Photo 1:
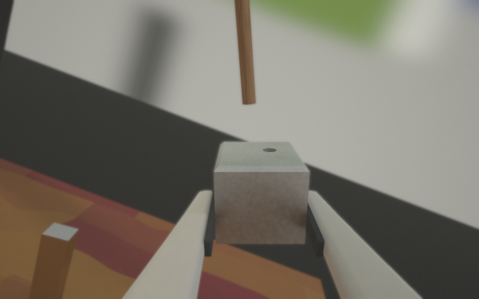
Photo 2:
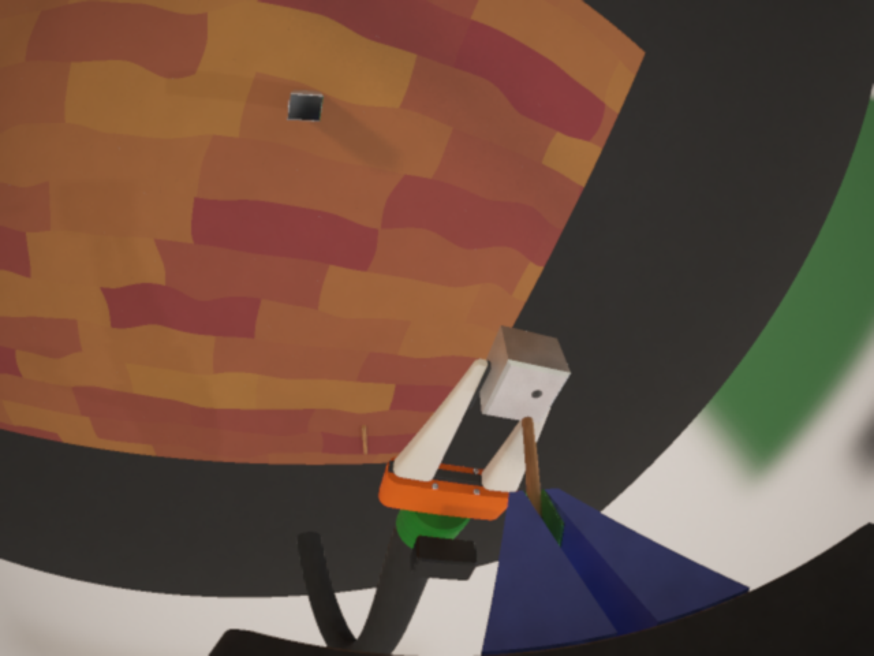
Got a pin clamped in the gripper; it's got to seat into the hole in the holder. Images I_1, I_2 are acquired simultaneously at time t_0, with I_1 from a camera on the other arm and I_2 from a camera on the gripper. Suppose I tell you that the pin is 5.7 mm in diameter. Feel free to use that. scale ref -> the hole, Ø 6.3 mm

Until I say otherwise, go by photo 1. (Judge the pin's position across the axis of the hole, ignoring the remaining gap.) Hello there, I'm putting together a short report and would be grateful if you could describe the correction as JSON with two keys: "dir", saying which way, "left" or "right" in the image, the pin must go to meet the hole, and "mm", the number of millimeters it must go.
{"dir": "right", "mm": 9.1}

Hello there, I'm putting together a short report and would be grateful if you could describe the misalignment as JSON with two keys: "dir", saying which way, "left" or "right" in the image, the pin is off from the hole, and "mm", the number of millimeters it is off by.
{"dir": "left", "mm": 9.1}

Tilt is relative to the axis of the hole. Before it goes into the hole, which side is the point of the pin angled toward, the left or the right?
It's angled toward the right.
